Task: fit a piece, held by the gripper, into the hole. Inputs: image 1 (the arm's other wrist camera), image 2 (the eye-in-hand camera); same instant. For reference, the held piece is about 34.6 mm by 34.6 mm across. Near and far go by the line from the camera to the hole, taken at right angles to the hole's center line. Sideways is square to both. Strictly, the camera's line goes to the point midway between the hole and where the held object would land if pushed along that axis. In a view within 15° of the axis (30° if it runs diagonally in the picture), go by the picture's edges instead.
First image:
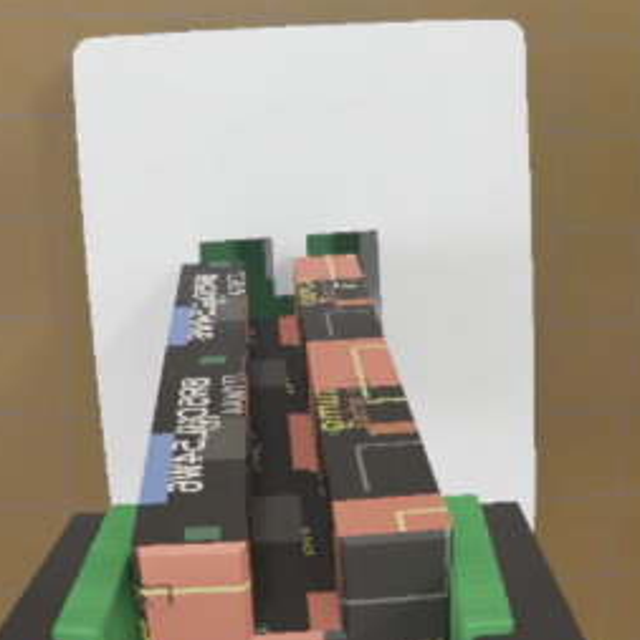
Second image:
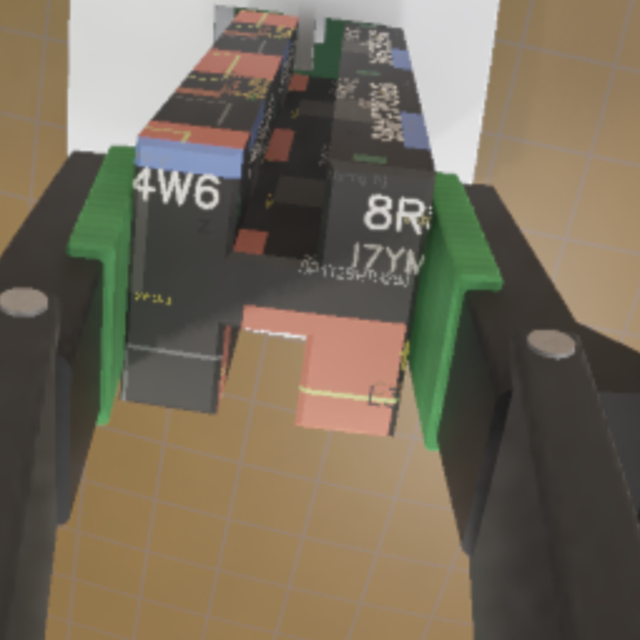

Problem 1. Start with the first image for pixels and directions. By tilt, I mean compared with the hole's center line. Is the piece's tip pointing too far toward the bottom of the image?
No
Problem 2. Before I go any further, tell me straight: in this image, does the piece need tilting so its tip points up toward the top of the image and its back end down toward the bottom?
No
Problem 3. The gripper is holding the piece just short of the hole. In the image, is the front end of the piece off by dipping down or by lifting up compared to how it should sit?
up
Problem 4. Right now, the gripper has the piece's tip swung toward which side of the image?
Right
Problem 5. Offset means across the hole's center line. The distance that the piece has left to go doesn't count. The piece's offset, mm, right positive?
-4.9 mm
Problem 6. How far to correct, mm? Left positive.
-4.9 mm
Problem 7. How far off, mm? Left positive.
4.9 mm
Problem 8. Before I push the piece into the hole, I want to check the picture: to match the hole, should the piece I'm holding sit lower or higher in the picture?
higher
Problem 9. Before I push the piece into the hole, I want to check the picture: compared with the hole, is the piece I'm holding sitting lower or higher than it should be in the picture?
lower
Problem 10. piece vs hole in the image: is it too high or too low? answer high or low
low
